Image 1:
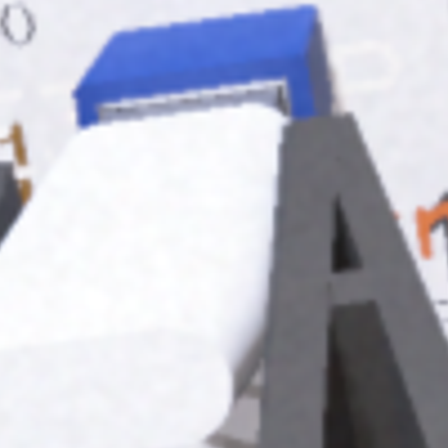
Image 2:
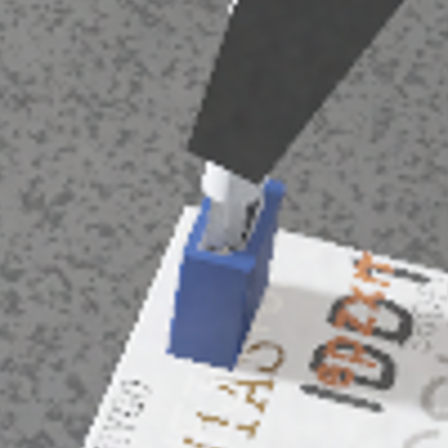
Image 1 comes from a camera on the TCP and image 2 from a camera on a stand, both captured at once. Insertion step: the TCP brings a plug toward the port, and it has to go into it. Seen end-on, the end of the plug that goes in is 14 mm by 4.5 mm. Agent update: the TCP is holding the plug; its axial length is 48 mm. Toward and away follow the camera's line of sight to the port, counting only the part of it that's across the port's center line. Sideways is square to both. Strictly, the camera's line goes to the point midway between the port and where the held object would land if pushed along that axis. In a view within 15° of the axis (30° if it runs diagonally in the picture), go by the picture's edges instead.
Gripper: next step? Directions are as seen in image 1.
It's lined up and straight, so guide it straight in.
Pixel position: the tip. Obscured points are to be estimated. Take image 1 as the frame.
(196, 127)
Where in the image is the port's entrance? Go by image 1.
(197, 127)
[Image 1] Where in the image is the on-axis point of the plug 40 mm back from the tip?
(109, 334)
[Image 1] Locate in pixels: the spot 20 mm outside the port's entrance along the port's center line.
(161, 213)
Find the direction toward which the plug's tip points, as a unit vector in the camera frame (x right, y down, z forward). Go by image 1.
[0.04, -0.12, 0.99]
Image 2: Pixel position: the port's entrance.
(234, 218)
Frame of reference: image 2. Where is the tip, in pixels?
(233, 217)
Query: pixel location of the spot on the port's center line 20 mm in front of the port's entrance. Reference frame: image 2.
(254, 99)
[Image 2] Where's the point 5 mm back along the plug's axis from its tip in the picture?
(238, 188)
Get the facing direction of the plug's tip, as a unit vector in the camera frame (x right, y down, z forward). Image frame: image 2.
[-0.06, 0.67, 0.74]
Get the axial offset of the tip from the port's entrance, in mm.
0.2 mm
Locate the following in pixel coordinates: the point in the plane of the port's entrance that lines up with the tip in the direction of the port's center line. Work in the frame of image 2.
(233, 218)
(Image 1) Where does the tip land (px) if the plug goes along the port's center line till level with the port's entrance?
(196, 126)
